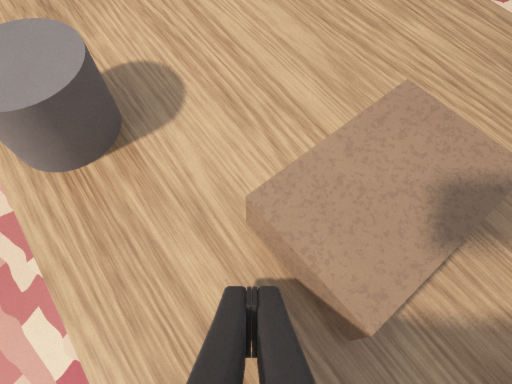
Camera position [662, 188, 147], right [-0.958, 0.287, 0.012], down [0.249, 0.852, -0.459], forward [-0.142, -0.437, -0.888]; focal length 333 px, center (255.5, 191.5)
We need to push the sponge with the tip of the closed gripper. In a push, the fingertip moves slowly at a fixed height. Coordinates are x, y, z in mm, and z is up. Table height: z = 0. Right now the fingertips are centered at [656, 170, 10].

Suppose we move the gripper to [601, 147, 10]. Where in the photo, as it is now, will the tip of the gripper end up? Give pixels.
[355, 222]

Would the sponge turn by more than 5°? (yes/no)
no

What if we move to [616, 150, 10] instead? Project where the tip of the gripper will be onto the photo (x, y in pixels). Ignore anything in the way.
[327, 235]

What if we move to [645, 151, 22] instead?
[266, 248]

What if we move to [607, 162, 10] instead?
[357, 256]
